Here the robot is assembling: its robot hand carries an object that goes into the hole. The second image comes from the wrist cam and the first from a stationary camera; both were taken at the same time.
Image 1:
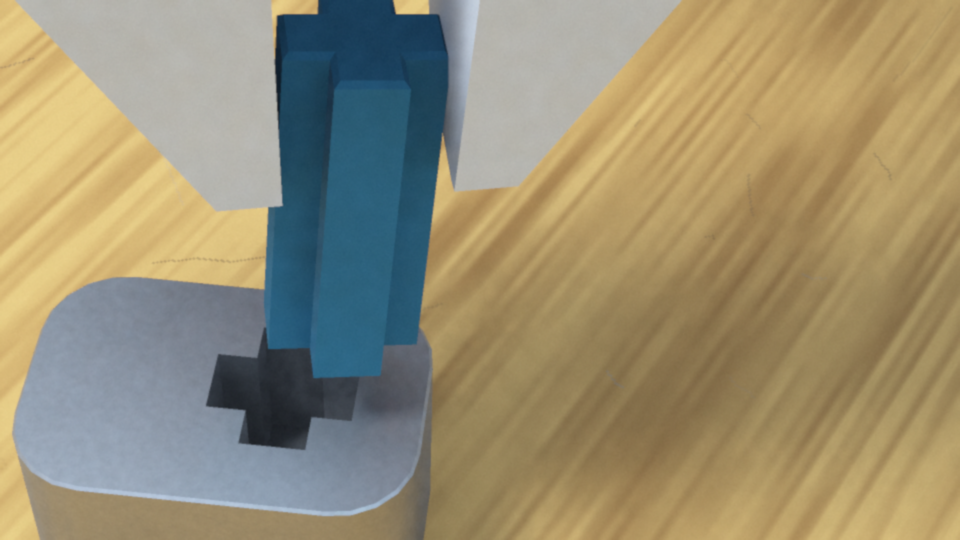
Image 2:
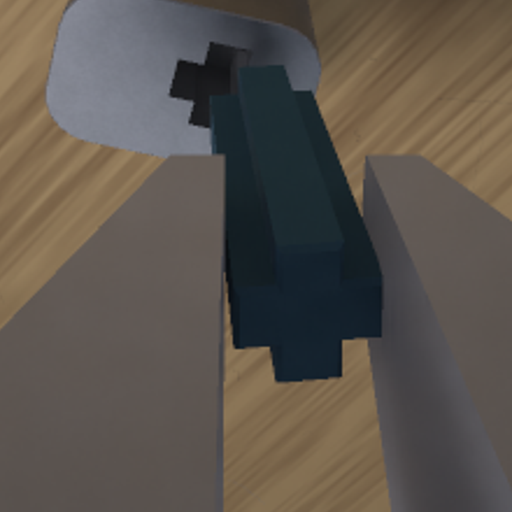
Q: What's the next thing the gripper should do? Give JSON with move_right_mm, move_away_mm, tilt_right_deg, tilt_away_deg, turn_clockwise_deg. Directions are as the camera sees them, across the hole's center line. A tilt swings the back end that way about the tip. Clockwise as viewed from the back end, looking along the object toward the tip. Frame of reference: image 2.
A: {"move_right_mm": -6.5, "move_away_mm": 1.2, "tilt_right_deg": -5, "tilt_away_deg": 6, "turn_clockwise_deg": 14}
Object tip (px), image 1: x=339, y=327
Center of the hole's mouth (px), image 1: x=284, y=387
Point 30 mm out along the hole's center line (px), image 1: x=270, y=206
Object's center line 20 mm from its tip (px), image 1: x=351, y=188
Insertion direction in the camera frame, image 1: [-0.03, 0.64, 0.76]
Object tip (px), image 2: x=260, y=112
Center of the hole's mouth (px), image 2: x=220, y=88
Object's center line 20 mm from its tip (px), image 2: x=280, y=194
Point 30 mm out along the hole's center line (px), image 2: x=216, y=229
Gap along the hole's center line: 8 mm
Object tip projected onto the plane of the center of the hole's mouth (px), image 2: x=258, y=81
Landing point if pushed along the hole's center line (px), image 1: x=341, y=372
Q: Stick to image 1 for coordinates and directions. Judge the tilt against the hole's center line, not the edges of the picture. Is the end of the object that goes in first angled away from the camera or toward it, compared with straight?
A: toward
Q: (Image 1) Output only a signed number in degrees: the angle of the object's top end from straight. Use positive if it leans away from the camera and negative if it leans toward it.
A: 6
